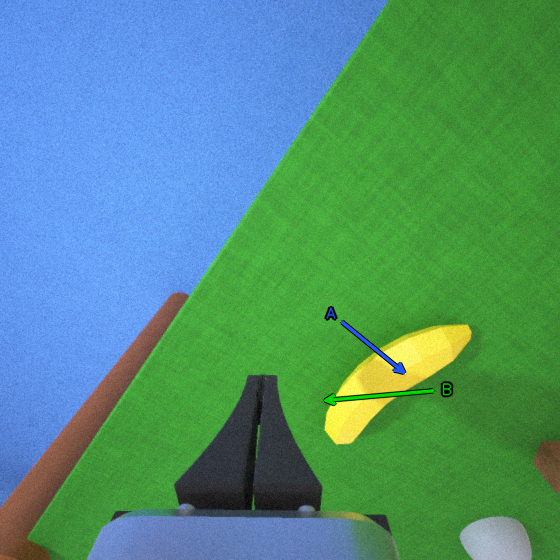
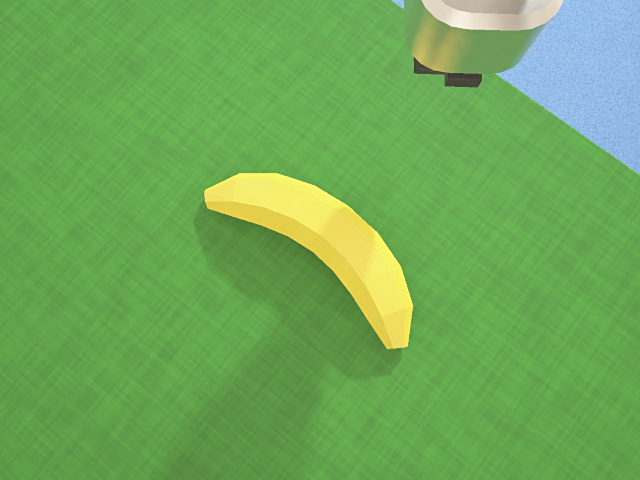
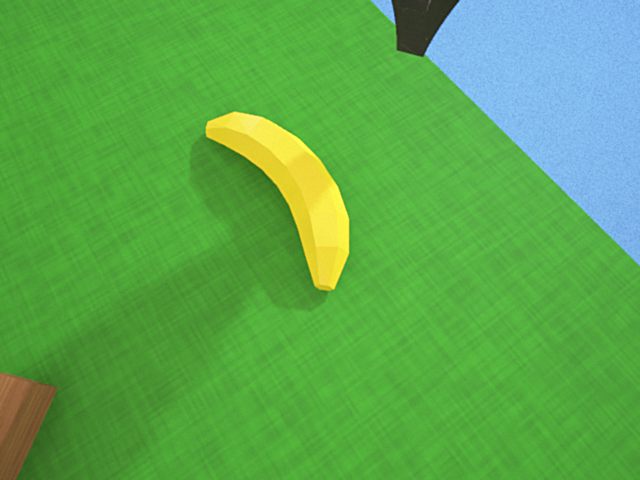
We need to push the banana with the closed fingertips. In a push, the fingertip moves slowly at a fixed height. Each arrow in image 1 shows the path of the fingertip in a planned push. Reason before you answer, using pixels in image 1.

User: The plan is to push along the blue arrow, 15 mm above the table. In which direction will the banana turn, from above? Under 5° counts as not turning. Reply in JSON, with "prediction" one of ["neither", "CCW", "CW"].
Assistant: Center of mass: [378, 386]
Path: [342, 322] to [403, 372]
Looking along the push, its line passes 22 mm left of the center of mass.
Pushing on the left turns it clockwise.
Answer: {"prediction": "CW"}
